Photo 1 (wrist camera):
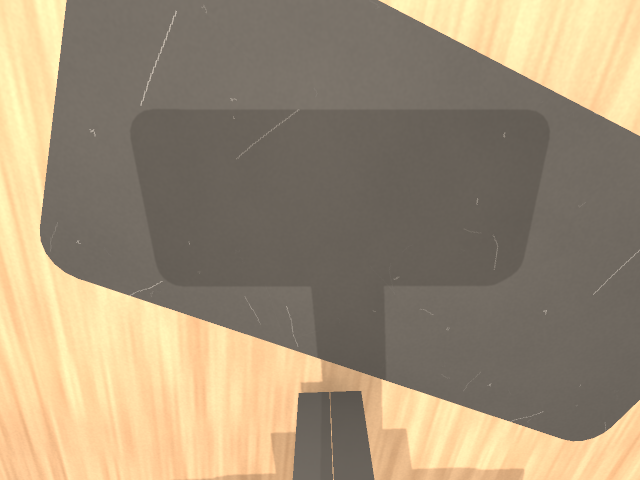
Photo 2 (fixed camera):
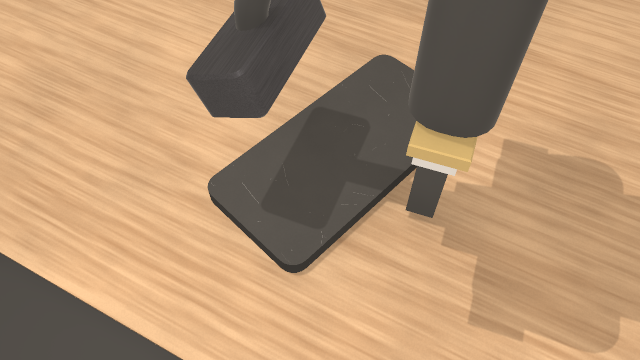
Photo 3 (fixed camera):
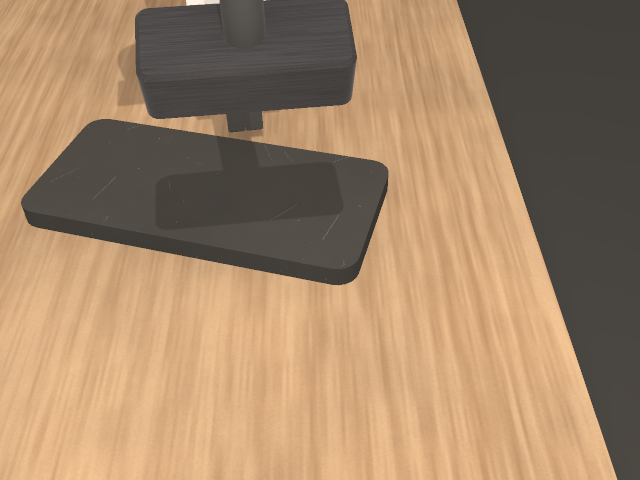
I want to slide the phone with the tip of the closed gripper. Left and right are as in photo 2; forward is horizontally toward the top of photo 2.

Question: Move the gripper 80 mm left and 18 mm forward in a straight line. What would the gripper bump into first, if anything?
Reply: The phone
